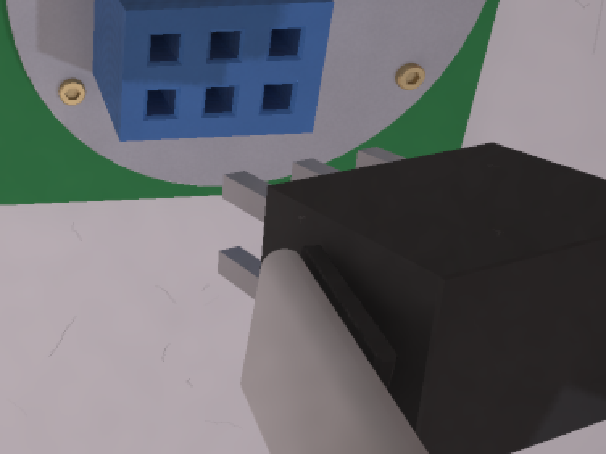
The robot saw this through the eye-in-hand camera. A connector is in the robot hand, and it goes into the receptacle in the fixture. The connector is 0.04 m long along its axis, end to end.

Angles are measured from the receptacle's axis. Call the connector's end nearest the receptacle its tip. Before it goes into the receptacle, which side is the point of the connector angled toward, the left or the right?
It's angled toward the left.

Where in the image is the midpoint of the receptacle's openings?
(222, 74)

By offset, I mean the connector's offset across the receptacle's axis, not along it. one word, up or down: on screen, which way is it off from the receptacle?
down

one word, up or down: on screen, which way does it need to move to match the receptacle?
up

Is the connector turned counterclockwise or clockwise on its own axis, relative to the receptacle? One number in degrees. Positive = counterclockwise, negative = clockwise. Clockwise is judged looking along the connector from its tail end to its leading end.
-2

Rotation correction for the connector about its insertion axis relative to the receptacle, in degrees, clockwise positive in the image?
-2

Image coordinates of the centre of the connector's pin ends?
(298, 208)

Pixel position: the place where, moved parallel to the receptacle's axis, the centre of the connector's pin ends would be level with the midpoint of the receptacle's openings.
(210, 84)

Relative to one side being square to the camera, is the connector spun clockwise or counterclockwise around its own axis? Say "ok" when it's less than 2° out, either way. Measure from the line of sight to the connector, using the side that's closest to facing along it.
counterclockwise

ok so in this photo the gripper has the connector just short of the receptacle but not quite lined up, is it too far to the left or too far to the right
too far to the left

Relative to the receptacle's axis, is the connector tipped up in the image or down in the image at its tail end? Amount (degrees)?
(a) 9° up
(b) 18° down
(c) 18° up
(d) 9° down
a

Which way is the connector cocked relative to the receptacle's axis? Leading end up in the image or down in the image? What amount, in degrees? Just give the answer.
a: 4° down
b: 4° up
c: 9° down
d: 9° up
c

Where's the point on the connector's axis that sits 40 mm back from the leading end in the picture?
(558, 348)

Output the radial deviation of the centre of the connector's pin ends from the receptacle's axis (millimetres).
3.3 mm

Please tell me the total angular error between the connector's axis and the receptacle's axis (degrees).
20°
